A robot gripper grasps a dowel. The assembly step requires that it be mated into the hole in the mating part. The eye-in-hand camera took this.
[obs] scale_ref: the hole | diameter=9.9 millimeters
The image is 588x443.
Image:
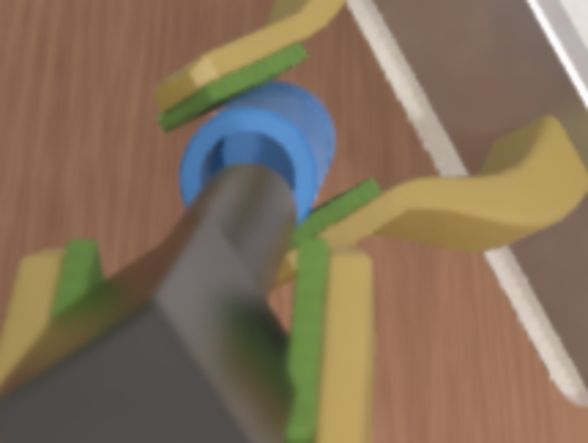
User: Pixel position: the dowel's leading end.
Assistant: x=245, y=214

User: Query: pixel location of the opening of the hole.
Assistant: x=247, y=178

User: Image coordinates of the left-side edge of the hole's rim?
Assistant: x=199, y=178

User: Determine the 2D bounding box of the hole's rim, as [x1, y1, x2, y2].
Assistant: [199, 130, 295, 226]

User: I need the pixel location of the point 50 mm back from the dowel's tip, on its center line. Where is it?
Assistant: x=146, y=405

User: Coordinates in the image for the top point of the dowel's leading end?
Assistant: x=245, y=162

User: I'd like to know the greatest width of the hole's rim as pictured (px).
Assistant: 97 px

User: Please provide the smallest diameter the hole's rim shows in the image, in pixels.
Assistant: 95 px

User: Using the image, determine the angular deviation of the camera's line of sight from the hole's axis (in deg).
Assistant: 12.2°

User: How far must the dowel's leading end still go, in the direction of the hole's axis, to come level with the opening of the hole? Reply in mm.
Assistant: Hard to tell when looking along the axis: about 5 to 23 mm. A side view would settle it.

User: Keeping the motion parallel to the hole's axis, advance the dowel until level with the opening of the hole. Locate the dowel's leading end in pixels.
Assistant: x=268, y=179

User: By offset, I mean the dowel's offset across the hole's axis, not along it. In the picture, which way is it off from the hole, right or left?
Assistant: right

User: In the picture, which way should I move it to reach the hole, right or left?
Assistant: left

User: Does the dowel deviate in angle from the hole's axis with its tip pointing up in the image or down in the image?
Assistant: up

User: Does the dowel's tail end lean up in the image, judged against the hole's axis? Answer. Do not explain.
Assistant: no
